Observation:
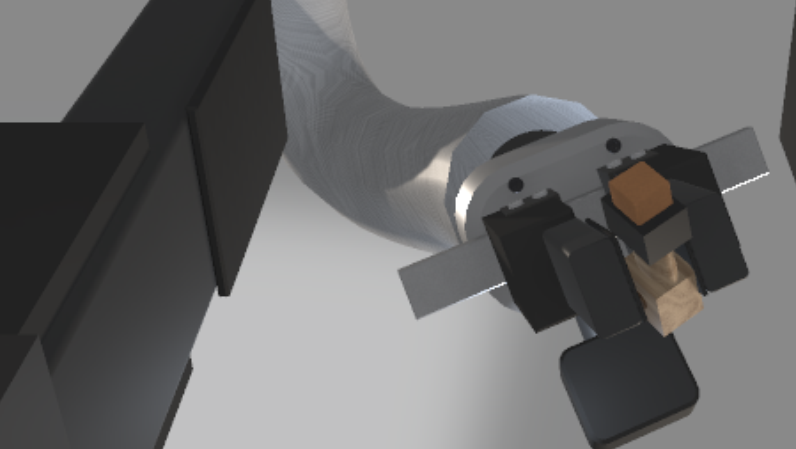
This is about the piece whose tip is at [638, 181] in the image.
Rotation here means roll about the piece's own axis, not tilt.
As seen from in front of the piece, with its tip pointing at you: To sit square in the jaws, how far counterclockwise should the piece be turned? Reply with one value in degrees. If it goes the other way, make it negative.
-13.5

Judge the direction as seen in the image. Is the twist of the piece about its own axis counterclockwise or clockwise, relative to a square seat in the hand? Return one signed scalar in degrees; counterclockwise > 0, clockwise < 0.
13.5
